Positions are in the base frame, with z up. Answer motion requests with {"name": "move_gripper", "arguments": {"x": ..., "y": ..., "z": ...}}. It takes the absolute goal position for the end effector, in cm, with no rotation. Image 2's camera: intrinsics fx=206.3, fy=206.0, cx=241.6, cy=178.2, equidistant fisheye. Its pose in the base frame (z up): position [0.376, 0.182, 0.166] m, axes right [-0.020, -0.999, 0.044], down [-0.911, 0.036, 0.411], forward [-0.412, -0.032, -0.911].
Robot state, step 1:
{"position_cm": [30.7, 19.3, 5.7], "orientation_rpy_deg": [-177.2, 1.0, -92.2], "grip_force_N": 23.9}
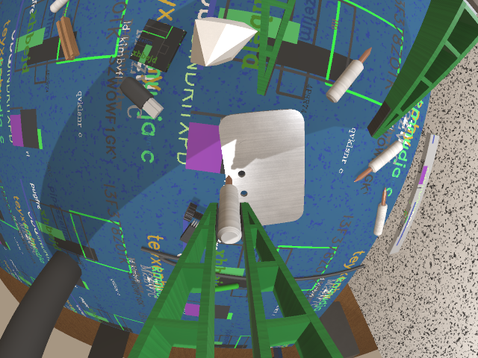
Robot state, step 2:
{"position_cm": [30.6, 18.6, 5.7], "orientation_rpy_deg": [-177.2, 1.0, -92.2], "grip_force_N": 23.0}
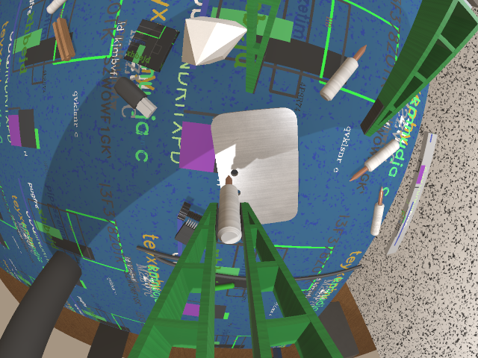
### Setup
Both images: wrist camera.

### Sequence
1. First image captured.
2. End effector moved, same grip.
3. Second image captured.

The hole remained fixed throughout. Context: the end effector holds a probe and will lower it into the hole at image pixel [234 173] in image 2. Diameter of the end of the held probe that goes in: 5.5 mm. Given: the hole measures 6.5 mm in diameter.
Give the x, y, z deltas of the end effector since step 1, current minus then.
[-0.1, -0.7, 0.0]
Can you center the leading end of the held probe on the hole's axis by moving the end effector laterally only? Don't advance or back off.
{"name": "move_gripper", "arguments": {"x": 30.5, "y": 18.1, "z": 5.7}}
